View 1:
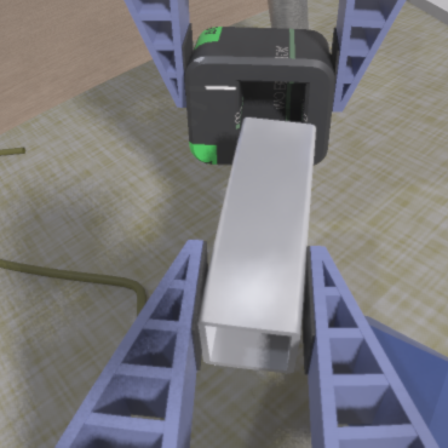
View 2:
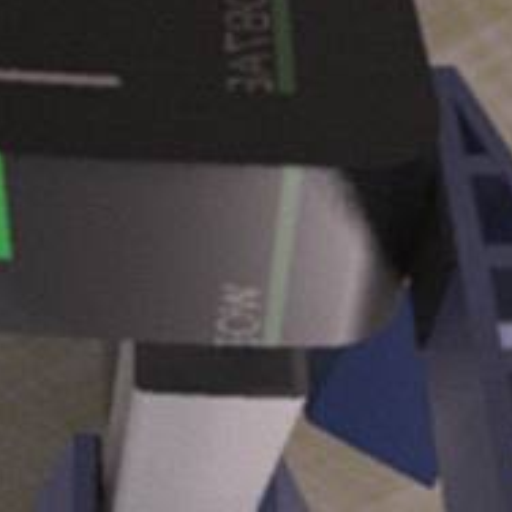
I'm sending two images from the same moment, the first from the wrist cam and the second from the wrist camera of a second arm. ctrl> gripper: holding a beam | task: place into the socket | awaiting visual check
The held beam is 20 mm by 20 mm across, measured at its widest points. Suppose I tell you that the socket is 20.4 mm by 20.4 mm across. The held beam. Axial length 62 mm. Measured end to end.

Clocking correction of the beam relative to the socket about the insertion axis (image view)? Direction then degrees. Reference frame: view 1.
CCW 1.9 deg

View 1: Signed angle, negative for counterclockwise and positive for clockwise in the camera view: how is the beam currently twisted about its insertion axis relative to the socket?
1.9°

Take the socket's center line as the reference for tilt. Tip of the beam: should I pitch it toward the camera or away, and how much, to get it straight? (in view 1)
Away, 6.8°

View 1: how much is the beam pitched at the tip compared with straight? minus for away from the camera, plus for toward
+6.8°

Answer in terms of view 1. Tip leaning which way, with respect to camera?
Toward the camera.

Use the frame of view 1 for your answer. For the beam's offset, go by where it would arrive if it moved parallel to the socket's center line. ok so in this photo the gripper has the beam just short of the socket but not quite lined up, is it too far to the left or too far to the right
too far to the right

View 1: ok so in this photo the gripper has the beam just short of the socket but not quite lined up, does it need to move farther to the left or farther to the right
farther to the left

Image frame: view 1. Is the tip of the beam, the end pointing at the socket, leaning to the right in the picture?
Yes
